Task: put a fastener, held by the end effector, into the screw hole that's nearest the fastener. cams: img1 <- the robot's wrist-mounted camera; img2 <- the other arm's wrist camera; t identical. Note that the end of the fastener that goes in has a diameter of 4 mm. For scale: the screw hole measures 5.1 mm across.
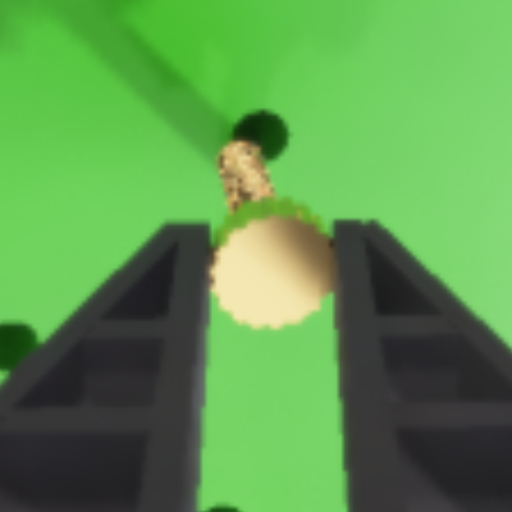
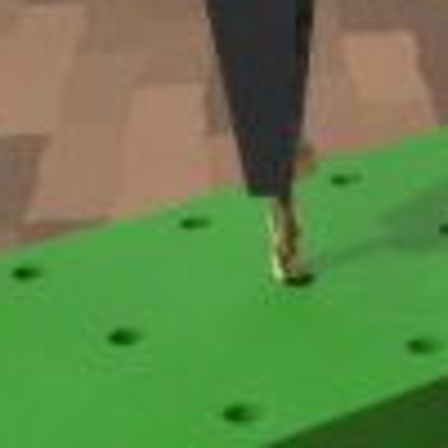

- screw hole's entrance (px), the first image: (260, 137)
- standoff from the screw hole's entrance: 0 mm
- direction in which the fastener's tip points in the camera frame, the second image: [0.03, 0.84, 0.54]
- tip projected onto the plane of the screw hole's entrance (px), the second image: (288, 274)
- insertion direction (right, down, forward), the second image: [0.03, 0.84, 0.54]

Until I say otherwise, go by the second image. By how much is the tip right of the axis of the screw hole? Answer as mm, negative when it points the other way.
-2

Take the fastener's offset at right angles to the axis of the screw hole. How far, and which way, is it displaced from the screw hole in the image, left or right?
2 mm left
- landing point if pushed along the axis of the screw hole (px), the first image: (238, 160)
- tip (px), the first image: (238, 161)
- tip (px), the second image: (288, 273)
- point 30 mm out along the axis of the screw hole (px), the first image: (333, 337)
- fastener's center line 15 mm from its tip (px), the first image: (268, 250)
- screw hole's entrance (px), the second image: (301, 279)
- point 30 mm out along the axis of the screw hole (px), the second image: (287, 70)
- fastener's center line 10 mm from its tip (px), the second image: (283, 207)

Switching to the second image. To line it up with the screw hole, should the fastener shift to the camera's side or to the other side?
the camera's side

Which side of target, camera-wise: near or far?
Far.

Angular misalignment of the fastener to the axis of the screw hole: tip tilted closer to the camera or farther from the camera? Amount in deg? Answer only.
0°

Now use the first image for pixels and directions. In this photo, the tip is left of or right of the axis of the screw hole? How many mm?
left, 2 mm

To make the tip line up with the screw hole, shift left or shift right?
right

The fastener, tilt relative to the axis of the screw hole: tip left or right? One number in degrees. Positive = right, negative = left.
0
